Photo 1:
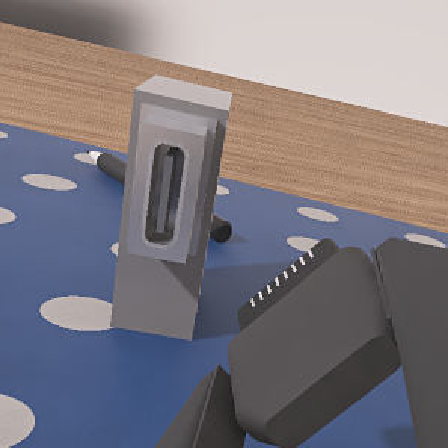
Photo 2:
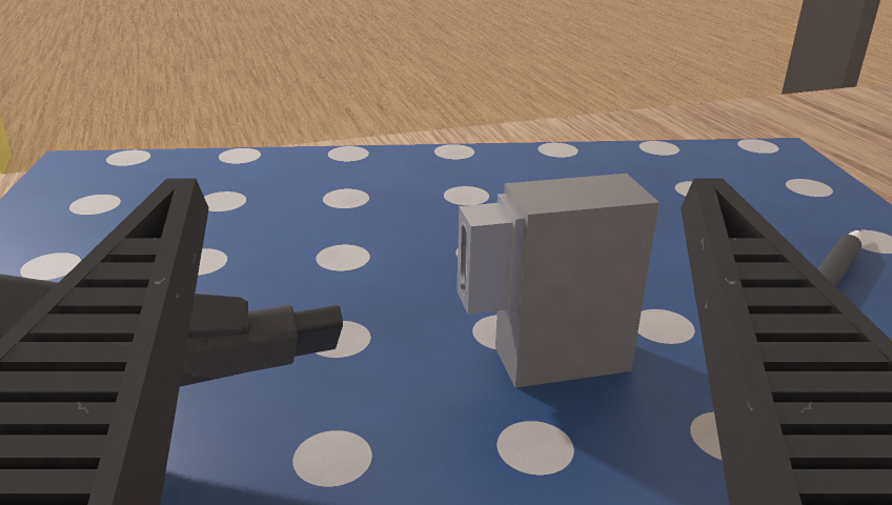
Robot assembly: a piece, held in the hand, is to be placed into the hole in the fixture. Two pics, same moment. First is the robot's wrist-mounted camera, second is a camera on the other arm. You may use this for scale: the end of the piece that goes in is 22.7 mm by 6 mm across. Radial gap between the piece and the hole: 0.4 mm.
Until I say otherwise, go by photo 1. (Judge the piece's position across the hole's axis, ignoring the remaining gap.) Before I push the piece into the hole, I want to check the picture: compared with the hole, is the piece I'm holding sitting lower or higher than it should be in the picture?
lower
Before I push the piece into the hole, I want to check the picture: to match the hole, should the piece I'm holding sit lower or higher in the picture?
higher
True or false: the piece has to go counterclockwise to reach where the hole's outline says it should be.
True.
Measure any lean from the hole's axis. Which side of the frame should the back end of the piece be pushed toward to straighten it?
Left
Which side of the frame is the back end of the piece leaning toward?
Right
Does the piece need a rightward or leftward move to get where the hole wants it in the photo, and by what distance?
Leftward, 27.0 mm
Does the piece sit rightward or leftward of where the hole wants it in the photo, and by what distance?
Rightward, 27.0 mm
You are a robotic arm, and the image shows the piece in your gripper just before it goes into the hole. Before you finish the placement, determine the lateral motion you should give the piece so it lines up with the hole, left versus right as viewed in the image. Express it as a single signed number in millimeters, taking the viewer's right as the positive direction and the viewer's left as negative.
-27.0 mm
